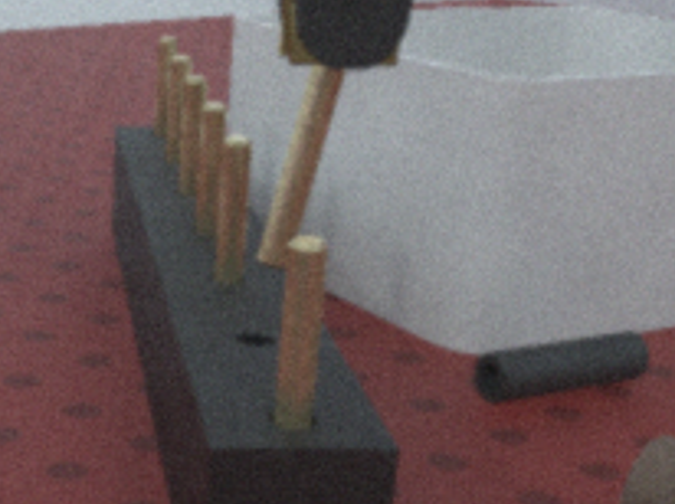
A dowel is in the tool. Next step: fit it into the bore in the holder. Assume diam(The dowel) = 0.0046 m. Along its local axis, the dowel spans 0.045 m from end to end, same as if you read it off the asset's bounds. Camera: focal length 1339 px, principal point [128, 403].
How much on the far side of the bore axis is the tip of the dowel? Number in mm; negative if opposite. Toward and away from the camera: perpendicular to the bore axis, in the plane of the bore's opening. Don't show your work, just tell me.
0.3

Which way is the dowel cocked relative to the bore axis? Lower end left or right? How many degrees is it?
10.9° left

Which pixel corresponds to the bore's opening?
[256, 338]

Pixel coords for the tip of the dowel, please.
[272, 265]

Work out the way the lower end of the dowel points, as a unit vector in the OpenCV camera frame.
[-0.23, 0.89, 0.39]

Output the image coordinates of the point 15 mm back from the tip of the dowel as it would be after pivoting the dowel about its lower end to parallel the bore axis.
[280, 159]

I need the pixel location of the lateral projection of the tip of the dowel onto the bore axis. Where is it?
[262, 265]

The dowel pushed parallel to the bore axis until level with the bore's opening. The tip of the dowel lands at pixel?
[266, 338]
